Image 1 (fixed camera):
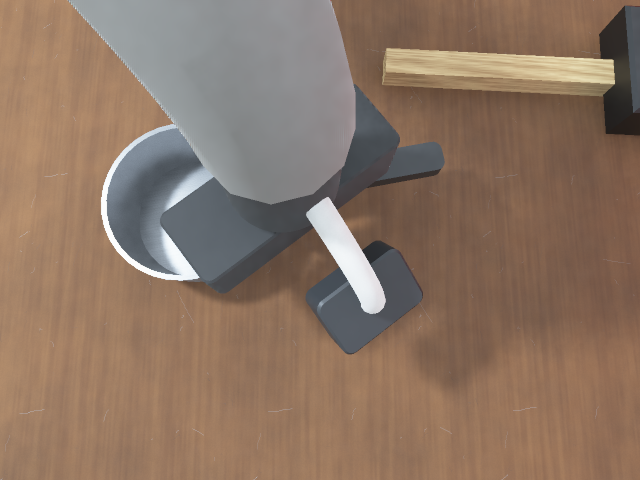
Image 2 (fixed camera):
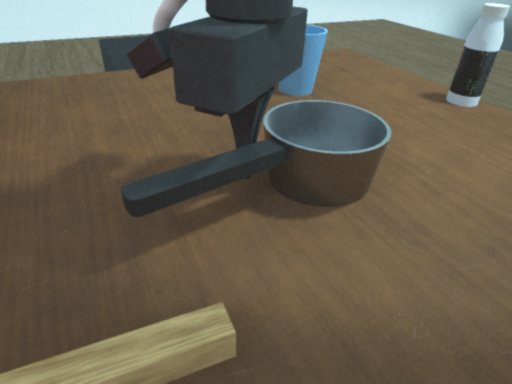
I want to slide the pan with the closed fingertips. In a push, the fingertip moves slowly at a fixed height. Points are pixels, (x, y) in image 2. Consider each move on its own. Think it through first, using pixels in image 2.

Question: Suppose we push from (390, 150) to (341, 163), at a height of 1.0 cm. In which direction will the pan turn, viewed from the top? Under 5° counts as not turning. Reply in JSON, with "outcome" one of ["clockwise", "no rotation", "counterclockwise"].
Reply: Center of mass: (313, 159)
The line of the push goes through the center of mass.
That leaves almost no lever to turn it.
Answer: {"outcome": "no rotation"}

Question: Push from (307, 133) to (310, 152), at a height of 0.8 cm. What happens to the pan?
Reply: Center of mass: (313, 159)
Looking along the push, its line passes 0.2 cm left of the center of mass.
That leaves almost no lever to turn it.
Answer: It slides along with almost no turn.

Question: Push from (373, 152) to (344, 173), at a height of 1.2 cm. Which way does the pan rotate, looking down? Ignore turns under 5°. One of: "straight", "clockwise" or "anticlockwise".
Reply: Center of mass: (313, 159)
Looking along the push, its line passes 2.6 cm left of the center of mass.
Pushing on the left turns it clockwise.
Answer: clockwise

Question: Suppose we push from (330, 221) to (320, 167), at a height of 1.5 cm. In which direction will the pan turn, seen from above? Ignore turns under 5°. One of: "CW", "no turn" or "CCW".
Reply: Center of mass: (313, 159)
Looking along the push, its line passes 0.8 cm right of the center of mass.
Pushing on the right turns it counterclockwise.
Answer: CCW

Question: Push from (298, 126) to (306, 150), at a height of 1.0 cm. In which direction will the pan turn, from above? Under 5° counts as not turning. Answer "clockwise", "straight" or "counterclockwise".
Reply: Center of mass: (313, 159)
Looking along the push, its line passes 0.2 cm left of the center of mass.
That leaves almost no lever to turn it.
Answer: straight
